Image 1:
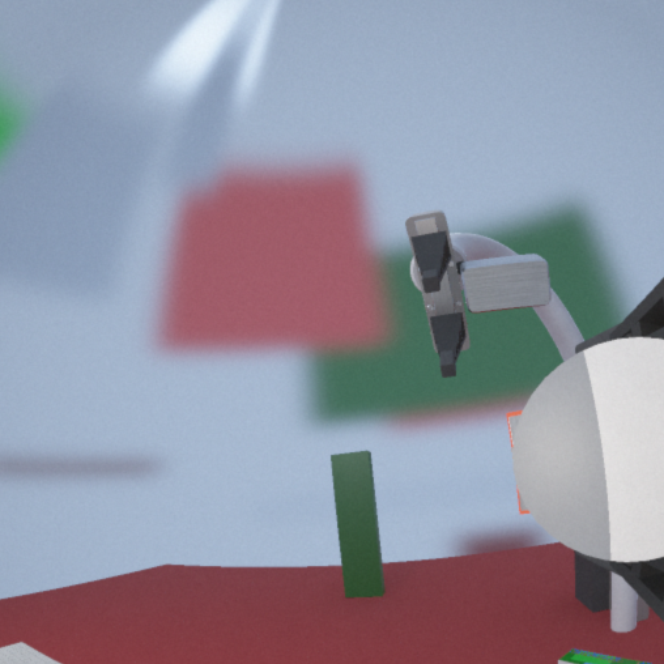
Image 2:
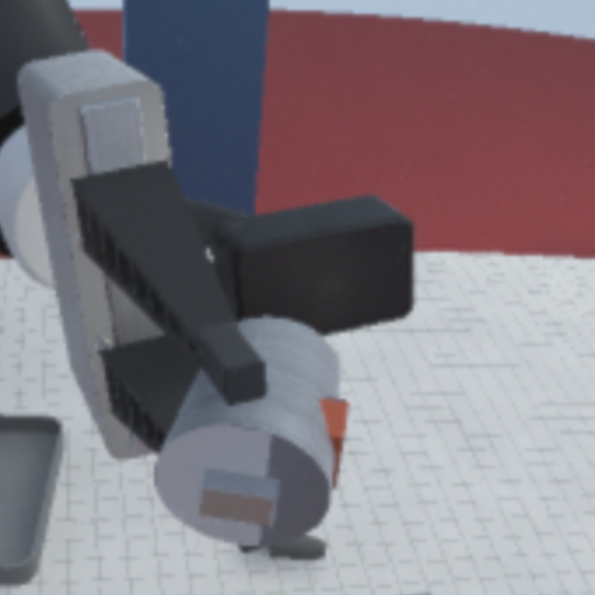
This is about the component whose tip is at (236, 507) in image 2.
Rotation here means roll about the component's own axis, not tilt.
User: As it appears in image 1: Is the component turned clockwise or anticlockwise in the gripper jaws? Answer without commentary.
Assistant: anticlockwise
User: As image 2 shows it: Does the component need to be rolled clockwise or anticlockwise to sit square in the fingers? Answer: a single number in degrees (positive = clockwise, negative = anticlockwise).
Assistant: -8
